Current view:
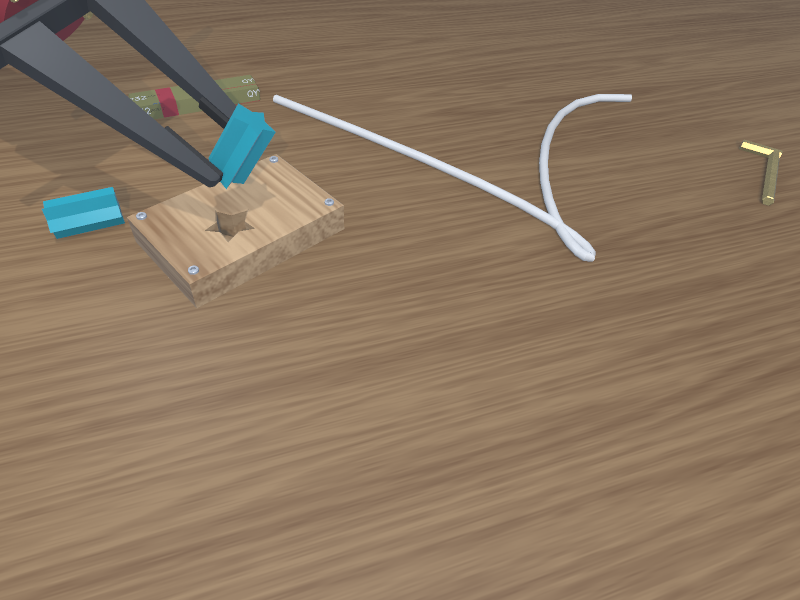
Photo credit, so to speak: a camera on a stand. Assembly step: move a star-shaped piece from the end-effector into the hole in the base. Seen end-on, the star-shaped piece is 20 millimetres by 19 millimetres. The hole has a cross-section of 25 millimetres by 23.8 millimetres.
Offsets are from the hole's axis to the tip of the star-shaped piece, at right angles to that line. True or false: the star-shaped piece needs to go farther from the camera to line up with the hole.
False
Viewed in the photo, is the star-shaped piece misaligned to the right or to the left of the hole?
Right
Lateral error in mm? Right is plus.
1.4 mm
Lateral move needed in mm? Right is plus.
-1.4 mm
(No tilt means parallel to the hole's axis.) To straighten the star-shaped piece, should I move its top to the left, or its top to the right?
Top to the left
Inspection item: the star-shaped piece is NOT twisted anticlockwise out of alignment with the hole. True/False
False
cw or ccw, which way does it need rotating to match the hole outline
cw
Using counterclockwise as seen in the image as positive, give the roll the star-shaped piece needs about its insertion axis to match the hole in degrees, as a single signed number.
-13
